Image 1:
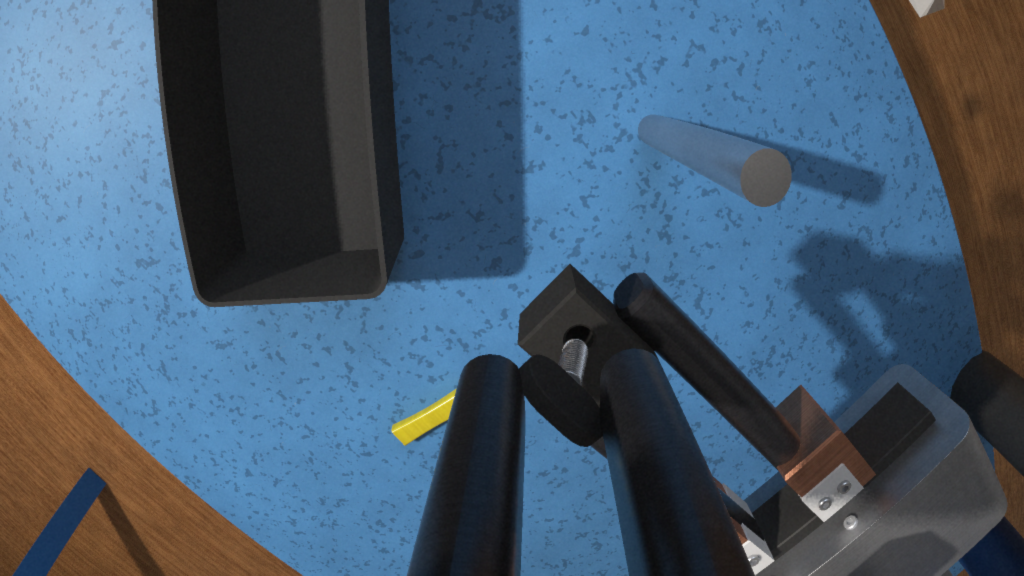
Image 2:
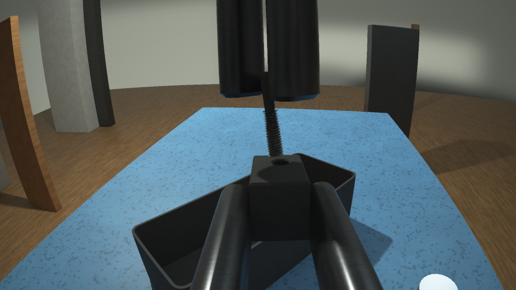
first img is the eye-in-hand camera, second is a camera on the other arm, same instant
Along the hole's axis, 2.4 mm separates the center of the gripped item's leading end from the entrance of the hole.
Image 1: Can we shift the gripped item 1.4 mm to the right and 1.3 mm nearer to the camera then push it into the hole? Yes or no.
No. Swing the gripped item's back end 9.2° to the right and 2.0° further from the camera, pivoting on its tip. Then make that move, and slide it straight in.
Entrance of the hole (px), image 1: (579, 339)
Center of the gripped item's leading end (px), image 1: (575, 350)
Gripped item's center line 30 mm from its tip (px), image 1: (559, 413)
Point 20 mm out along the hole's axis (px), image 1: (586, 377)
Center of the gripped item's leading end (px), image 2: (276, 156)
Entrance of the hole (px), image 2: (281, 161)
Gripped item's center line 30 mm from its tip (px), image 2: (265, 77)
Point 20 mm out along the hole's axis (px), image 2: (280, 110)
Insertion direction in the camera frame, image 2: [0.03, 0.96, 0.27]
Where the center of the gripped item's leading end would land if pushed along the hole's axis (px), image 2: (276, 162)
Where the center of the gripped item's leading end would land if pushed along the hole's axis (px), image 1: (575, 345)

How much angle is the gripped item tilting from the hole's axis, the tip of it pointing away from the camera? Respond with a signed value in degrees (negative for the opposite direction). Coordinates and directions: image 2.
-6.8

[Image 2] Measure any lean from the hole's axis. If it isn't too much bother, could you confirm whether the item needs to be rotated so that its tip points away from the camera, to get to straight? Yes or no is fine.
Yes
